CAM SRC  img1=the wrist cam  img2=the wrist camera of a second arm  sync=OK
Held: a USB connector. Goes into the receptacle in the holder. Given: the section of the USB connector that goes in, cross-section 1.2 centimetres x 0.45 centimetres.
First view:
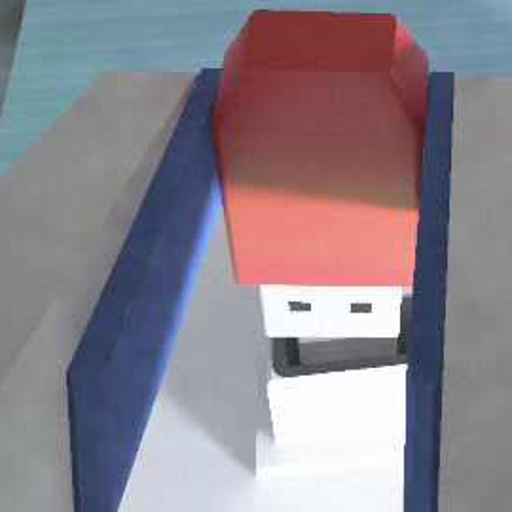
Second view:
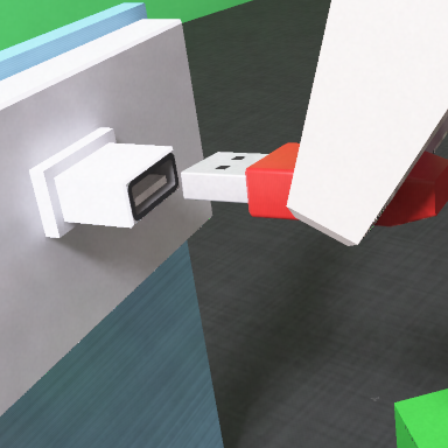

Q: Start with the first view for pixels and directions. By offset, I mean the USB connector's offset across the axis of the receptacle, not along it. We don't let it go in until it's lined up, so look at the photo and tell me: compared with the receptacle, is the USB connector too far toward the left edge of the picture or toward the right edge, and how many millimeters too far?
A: Toward the left edge, 1.1 mm
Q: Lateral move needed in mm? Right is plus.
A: 1.1 mm
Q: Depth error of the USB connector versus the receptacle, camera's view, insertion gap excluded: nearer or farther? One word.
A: nearer
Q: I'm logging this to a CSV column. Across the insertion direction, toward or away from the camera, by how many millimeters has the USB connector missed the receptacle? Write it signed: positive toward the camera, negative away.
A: 2.1
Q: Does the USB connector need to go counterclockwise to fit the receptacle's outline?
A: Yes
